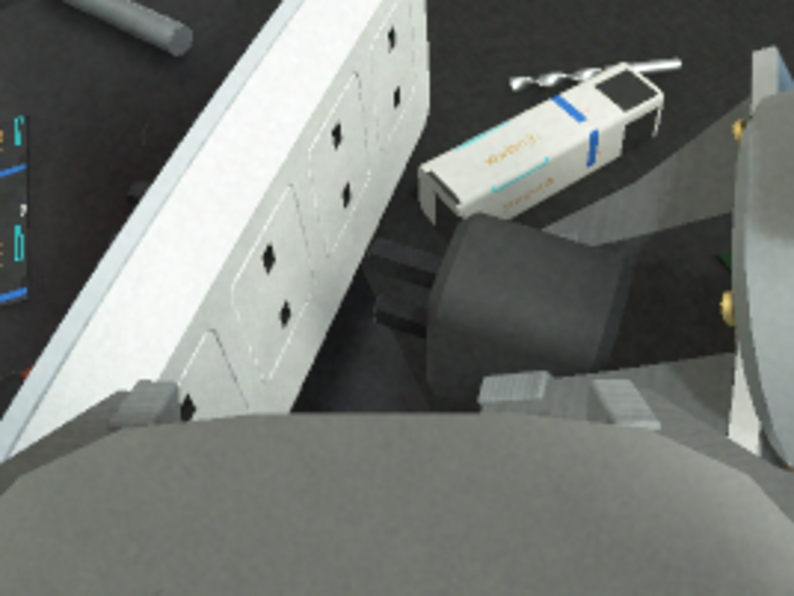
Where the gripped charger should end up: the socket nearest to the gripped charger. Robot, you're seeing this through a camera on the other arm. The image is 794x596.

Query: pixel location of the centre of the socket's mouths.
[277, 288]
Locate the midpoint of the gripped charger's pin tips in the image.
[374, 281]
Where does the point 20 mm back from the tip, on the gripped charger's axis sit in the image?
[465, 311]
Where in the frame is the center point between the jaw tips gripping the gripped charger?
[512, 331]
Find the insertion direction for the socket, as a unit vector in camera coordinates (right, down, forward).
[-0.94, -0.22, 0.27]
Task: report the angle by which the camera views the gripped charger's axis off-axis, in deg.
77
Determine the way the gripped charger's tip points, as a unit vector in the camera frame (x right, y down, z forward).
[-0.93, -0.29, 0.23]
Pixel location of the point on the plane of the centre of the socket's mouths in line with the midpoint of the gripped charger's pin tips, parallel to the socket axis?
[270, 254]
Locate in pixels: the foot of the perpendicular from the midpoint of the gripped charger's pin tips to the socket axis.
[377, 315]
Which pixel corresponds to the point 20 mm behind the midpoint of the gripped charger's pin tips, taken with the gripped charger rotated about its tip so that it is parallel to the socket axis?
[466, 305]
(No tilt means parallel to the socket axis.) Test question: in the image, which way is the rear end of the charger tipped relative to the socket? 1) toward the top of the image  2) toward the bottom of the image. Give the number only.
2
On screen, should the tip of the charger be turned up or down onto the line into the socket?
down
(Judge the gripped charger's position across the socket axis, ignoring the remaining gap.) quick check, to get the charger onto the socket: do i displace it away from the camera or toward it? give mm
away from the camera, 9 mm
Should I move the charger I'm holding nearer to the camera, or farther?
I should move it farther.
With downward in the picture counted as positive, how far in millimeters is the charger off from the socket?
-7 mm
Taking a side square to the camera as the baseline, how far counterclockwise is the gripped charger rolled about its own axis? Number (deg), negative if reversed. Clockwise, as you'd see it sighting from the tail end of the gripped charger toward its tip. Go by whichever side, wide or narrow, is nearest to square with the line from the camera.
-29
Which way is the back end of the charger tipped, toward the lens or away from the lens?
Away from the lens
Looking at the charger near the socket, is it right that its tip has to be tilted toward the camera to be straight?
No
